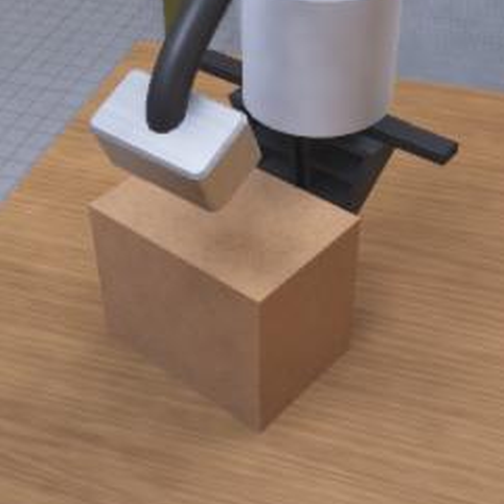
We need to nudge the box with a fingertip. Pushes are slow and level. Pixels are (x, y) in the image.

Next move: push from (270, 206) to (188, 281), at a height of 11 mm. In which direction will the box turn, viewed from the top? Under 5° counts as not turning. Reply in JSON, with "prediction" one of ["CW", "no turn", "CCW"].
{"prediction": "CCW"}
